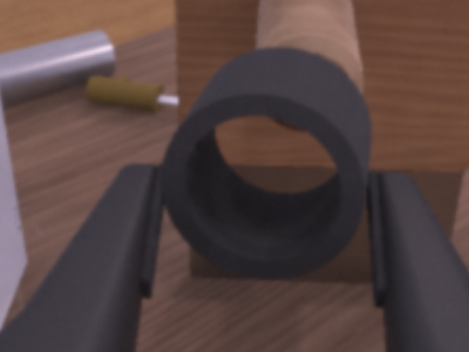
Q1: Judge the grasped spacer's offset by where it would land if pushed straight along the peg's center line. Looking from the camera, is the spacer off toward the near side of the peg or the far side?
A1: Far side

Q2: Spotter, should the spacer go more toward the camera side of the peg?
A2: Yes

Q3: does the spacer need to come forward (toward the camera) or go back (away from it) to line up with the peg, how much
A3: forward, 3 mm

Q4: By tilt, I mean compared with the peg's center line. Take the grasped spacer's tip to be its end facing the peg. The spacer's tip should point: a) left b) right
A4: a

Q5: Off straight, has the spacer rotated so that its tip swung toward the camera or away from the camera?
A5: Away from the camera

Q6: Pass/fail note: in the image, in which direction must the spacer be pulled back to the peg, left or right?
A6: Right
